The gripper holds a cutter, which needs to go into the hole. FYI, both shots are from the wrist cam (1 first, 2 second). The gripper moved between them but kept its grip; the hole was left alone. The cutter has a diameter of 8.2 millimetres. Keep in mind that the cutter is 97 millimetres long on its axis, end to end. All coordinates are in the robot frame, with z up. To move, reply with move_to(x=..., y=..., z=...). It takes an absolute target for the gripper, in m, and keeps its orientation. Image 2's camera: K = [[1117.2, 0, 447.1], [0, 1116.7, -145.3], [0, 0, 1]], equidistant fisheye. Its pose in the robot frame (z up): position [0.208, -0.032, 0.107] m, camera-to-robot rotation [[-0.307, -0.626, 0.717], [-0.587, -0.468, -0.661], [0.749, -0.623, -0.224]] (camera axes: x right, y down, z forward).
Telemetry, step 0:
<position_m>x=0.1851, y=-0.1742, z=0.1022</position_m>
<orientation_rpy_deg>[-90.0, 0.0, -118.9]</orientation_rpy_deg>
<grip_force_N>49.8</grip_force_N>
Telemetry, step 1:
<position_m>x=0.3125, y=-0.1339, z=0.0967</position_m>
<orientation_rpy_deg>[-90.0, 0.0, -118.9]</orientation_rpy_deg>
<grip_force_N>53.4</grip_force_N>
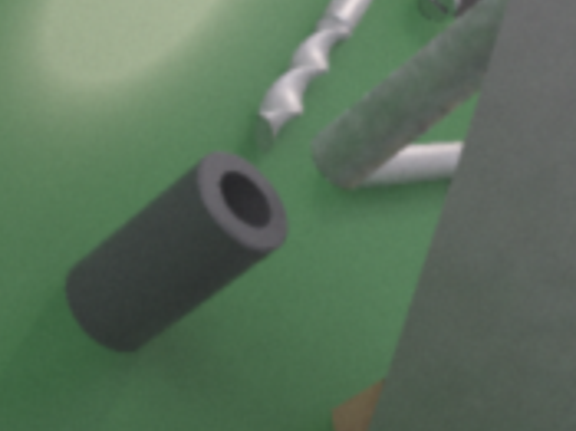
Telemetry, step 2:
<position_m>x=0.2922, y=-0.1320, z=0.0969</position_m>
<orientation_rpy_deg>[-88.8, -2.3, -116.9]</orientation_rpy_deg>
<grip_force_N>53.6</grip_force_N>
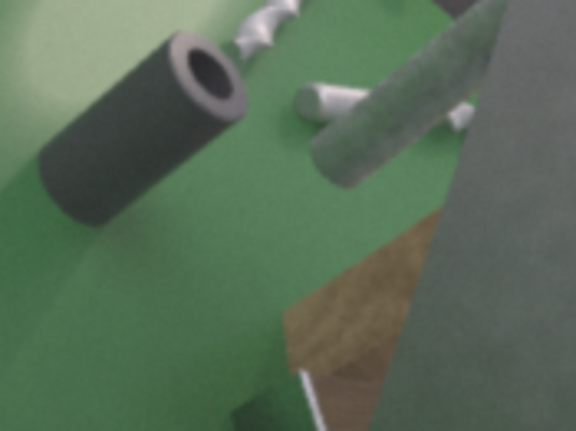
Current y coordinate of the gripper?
-0.1320
